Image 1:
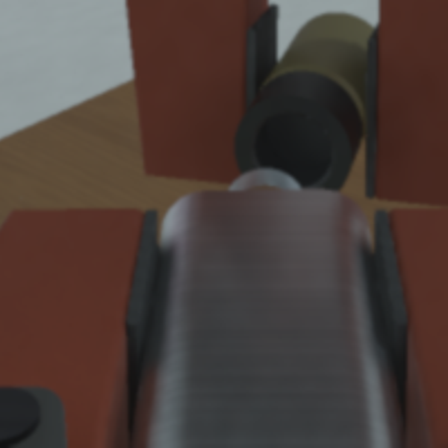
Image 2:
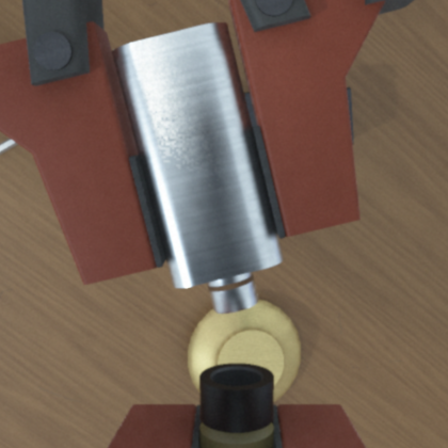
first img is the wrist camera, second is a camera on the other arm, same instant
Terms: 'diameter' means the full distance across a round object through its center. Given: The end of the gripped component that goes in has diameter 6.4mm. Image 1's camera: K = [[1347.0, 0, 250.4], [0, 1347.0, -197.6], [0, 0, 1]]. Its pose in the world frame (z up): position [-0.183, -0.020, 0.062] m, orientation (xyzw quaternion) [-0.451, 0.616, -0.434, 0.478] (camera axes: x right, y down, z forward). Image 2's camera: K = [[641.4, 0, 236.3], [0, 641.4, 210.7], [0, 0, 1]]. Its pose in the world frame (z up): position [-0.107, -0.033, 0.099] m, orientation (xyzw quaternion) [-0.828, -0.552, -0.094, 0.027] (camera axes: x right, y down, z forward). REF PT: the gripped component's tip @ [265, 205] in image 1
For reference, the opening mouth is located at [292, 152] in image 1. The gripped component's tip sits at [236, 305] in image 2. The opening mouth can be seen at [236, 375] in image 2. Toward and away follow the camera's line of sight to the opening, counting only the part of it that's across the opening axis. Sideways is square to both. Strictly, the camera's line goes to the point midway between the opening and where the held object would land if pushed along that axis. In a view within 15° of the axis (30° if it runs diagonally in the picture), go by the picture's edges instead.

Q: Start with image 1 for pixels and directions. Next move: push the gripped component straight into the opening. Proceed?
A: No. Swing the gripped component's rear end 12 deg left and 6 deg farther from the camera, pivoting on its tip. Then slide it straight in.

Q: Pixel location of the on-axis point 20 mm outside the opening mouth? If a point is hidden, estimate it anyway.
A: [231, 268]

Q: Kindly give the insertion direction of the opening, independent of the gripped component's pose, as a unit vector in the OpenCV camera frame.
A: [0.24, -0.16, 0.96]

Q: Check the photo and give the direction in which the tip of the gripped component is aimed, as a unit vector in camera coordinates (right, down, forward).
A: [0.00, -0.17, 0.99]

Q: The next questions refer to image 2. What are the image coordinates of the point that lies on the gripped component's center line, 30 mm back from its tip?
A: [182, 89]

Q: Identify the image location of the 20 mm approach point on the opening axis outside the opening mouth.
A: [236, 232]

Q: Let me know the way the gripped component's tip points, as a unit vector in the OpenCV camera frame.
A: [0.24, 0.97, 0.11]

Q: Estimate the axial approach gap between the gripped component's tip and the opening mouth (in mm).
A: 9.8 mm

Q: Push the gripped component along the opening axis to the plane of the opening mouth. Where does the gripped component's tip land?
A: [236, 375]

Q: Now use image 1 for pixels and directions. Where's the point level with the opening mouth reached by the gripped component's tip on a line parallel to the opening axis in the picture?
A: [292, 153]
